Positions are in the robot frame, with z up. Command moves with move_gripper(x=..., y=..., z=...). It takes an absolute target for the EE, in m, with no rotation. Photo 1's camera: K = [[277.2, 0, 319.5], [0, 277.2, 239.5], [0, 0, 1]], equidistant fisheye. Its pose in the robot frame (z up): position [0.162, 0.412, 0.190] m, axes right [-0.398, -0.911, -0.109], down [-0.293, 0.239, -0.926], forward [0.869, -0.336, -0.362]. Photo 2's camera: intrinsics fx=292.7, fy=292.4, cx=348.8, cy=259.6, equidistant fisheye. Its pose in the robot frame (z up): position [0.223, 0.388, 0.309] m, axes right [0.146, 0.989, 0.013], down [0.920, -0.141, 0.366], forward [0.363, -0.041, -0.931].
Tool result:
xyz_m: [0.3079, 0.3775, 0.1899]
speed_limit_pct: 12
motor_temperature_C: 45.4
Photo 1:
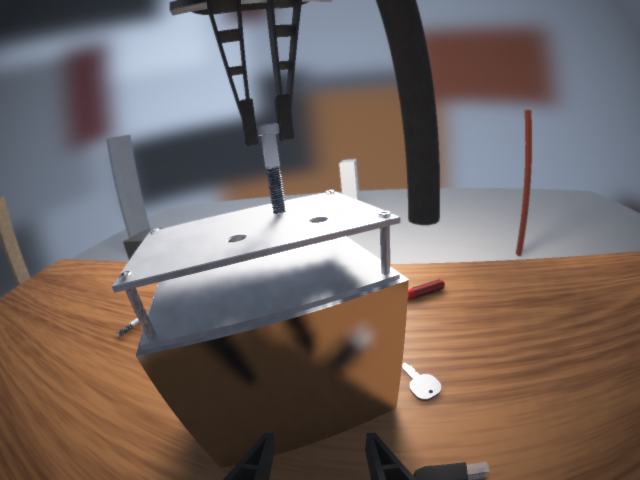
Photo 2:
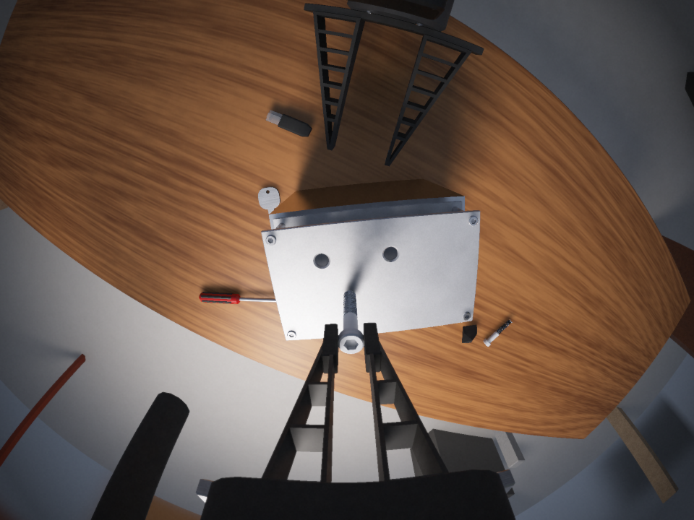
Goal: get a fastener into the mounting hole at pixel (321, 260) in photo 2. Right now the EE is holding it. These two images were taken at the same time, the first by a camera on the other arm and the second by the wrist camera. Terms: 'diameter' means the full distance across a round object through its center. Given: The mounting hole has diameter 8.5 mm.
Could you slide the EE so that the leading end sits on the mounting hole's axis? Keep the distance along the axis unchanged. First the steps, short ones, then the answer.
Now at [0.3079, 0.3775, 0.1899]
Move by [-0.0249, -0.0129, 0.0000]
x: 0.3079 - 0.0249 = 0.2830
y: 0.3775 - 0.0129 = 0.3646
z: 0.1899 + 0.0000 = 0.1899
Final answer: move_gripper(x=0.2830, y=0.3646, z=0.1899)

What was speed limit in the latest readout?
12%

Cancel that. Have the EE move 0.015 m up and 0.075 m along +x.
move_gripper(x=0.3829, y=0.3775, z=0.2049)
